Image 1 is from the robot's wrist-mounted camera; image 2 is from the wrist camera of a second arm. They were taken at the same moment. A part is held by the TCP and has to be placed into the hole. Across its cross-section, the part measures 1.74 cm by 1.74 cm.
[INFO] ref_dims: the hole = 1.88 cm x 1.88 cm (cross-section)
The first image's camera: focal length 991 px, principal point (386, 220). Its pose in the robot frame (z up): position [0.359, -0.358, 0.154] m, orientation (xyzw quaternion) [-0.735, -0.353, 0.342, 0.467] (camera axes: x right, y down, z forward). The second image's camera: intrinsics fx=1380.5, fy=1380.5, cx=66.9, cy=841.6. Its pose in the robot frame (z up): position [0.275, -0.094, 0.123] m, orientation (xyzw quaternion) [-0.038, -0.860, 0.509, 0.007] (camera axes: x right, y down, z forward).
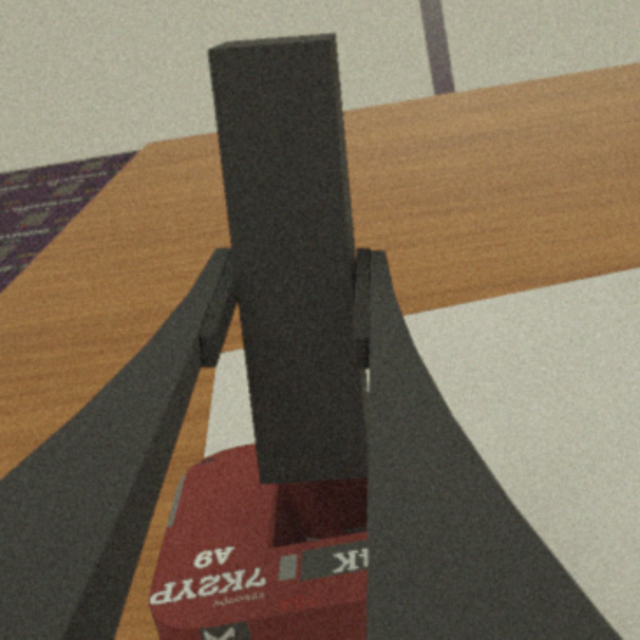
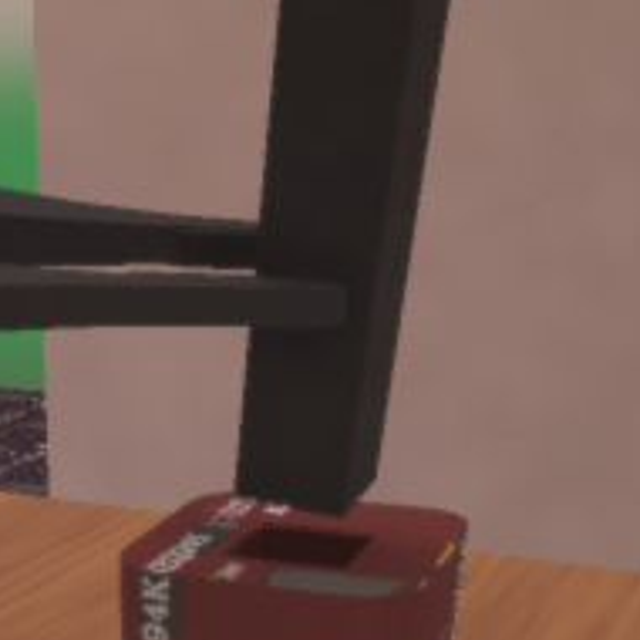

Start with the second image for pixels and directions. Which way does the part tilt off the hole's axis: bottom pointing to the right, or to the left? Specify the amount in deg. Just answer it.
left, 4 degrees
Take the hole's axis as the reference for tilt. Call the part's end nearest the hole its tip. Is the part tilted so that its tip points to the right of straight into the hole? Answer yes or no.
no
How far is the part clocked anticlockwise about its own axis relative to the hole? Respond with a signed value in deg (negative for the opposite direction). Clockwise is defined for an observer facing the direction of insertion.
-2
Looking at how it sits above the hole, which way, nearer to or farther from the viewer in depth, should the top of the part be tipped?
Away from the viewer
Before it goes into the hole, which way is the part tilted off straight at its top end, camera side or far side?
Camera side
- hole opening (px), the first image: (329, 500)
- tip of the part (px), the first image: (318, 455)
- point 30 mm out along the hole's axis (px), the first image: (293, 342)
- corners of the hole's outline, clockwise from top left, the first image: (278, 478), (382, 460), (387, 525), (271, 546)
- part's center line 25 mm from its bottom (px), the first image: (303, 312)
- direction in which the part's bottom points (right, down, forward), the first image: [0.08, 0.97, 0.24]
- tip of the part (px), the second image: (305, 488)
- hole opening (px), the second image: (300, 544)
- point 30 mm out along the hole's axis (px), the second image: (311, 346)
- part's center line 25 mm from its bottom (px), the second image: (326, 323)
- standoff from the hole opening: 8.9 mm
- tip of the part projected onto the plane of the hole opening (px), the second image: (302, 543)
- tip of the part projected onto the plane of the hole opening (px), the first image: (328, 499)
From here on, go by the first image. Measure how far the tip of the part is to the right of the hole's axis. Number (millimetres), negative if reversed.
-0.1
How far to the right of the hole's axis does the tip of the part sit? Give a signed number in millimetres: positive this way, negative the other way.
-0.1
